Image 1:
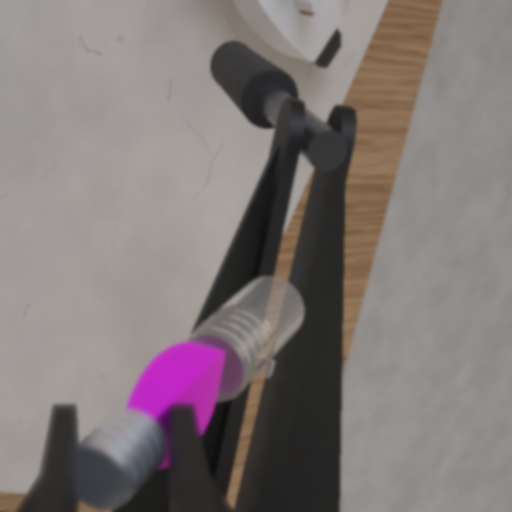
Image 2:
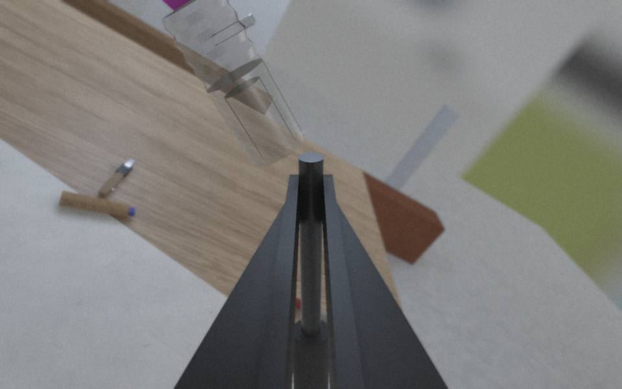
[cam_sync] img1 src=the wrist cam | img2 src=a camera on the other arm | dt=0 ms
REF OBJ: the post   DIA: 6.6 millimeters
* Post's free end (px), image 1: [327, 151]
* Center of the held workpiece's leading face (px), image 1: [271, 308]
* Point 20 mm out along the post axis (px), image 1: [355, 176]
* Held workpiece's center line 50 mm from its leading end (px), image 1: [143, 433]
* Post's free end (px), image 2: [311, 157]
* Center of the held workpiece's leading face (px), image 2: [278, 148]
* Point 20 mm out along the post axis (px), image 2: [311, 78]
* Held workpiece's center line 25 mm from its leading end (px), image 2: [201, 21]
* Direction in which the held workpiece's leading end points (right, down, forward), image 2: [0.45, 0.75, 0.48]
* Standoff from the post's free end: 12.0 mm
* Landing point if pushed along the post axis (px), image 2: [281, 203]
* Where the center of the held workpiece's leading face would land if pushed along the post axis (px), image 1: [261, 285]
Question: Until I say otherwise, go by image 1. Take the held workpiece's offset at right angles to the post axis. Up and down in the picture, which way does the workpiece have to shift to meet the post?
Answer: Up
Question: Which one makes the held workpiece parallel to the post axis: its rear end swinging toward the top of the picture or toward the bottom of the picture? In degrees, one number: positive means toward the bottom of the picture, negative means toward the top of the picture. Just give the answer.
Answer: 0
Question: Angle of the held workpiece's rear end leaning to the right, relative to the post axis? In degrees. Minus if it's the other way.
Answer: -27
